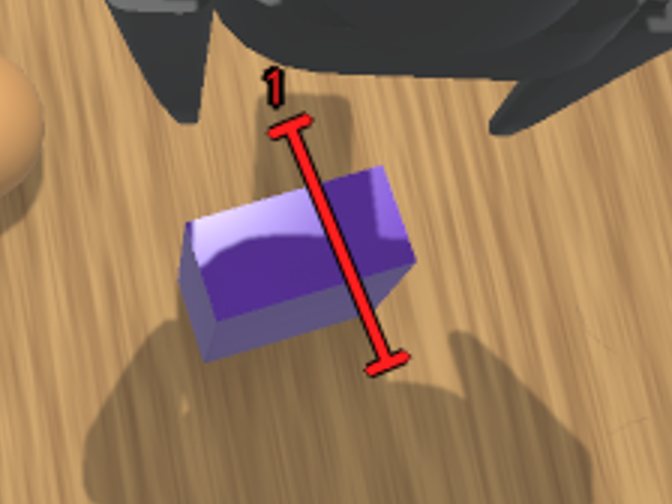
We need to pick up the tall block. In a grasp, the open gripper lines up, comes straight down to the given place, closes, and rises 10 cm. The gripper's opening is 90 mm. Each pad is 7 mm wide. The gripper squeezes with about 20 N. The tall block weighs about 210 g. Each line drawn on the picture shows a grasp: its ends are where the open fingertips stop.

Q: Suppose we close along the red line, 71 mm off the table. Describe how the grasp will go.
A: It's held firmly, and lifts cleanly.
